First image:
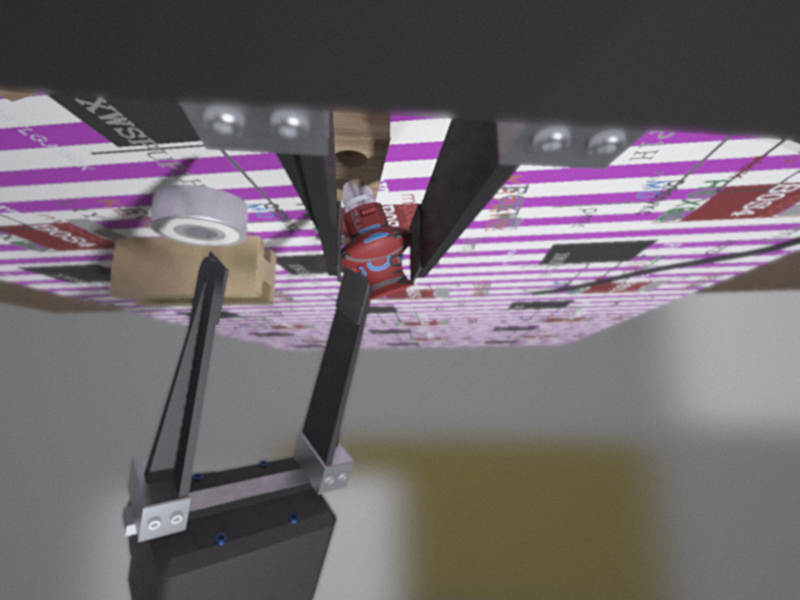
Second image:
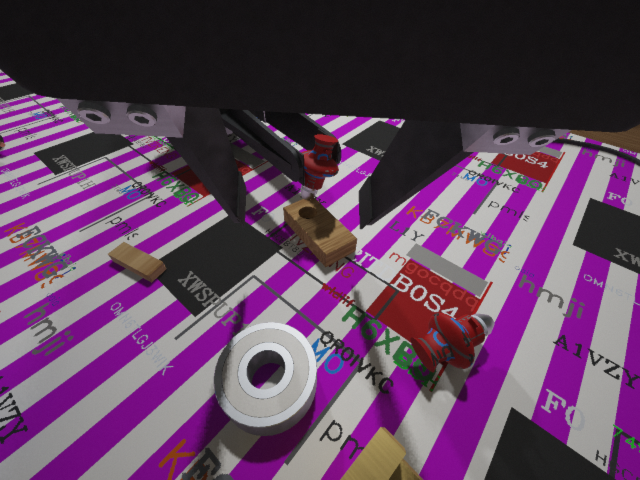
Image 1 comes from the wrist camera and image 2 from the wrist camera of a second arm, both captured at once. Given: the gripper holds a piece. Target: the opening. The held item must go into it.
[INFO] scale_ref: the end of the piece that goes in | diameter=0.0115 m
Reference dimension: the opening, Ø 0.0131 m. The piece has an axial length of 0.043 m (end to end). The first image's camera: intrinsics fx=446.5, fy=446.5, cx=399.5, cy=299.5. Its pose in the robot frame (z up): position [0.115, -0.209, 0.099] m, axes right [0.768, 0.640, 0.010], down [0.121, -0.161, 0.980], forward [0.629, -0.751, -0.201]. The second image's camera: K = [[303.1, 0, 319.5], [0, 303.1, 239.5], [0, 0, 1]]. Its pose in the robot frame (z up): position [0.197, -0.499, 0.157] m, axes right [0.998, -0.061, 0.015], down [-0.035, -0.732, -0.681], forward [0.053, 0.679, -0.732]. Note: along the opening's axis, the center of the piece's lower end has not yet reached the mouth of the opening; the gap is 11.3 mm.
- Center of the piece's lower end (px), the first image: [352, 183]
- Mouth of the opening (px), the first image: [350, 159]
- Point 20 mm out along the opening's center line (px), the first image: [349, 208]
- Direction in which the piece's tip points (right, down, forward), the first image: [-0.34, -0.93, 0.11]
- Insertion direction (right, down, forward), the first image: [-0.01, -0.98, 0.20]
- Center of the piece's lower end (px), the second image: [306, 197]
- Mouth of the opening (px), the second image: [307, 212]
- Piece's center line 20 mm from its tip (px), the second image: [315, 171]
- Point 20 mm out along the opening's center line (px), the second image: [307, 189]
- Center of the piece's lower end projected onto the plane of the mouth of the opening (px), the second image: [306, 210]
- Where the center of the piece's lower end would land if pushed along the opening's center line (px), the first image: [352, 155]

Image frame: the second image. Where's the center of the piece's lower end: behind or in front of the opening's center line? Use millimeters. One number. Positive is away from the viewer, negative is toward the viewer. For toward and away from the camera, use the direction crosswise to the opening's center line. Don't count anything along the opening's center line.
2.6

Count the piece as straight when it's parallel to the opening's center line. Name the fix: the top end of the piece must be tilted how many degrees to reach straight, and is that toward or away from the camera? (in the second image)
9 degrees toward the camera

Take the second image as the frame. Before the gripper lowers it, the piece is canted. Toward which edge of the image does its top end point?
Right
